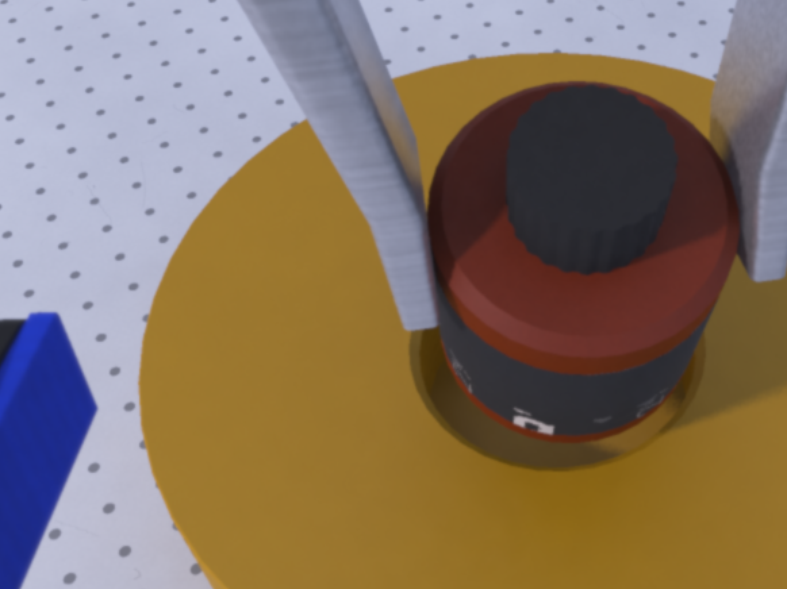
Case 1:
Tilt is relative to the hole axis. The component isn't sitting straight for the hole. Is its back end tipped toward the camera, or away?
Toward
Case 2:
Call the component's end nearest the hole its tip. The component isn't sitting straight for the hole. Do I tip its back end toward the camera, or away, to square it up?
Away
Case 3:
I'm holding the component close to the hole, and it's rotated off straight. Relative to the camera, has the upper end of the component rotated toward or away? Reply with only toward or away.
toward
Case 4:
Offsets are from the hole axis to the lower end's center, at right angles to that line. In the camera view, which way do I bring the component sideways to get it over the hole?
To the left
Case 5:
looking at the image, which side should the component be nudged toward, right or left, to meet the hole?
left
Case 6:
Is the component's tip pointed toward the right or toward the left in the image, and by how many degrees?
Toward the left, 3°
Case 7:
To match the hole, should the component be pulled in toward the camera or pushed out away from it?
Pushed out
